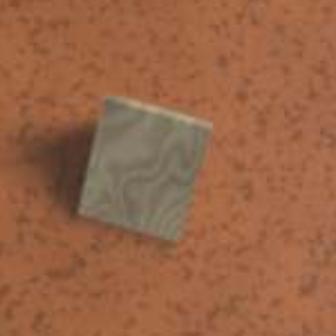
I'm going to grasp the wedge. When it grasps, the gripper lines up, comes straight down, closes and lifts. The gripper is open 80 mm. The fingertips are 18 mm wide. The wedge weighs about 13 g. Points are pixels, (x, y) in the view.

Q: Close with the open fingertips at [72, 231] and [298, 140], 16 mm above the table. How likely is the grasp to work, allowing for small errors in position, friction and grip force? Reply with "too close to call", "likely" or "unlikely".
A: unlikely
